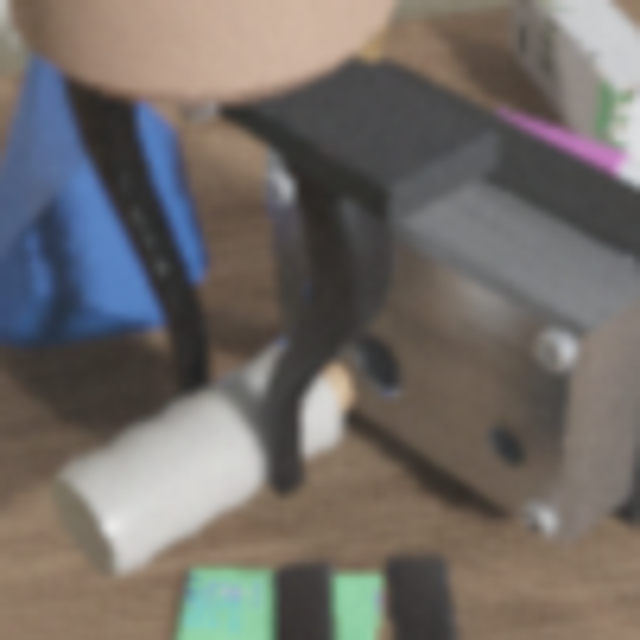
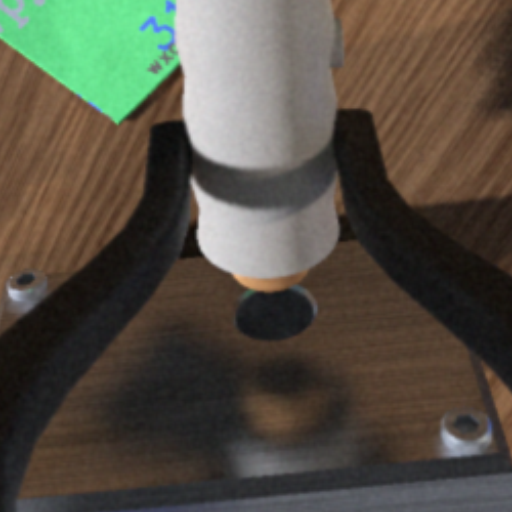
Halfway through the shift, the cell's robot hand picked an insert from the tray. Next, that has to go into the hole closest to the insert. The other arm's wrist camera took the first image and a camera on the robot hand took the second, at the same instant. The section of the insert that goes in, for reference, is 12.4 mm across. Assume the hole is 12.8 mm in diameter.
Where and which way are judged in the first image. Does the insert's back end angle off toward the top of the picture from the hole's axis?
yes

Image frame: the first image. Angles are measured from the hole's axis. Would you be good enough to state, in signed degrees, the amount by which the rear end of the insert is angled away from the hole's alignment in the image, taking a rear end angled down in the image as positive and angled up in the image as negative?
-2.9°

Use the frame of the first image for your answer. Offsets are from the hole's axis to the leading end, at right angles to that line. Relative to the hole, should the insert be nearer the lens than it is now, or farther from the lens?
Farther

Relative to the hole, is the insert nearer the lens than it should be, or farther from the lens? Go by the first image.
Nearer
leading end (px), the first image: x=330, y=380
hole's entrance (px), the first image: x=376, y=363
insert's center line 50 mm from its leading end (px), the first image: x=117, y=508
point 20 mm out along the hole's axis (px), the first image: x=303, y=414
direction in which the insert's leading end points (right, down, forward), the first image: [0.75, -0.50, 0.44]
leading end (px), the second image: x=270, y=265
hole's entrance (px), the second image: x=274, y=310
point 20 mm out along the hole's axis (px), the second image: x=260, y=212
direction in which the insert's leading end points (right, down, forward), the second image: [0.06, 0.84, 0.53]
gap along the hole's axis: 12 mm
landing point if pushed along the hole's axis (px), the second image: x=278, y=323
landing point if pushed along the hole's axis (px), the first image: x=374, y=349

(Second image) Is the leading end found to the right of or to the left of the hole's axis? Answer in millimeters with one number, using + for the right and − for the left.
0
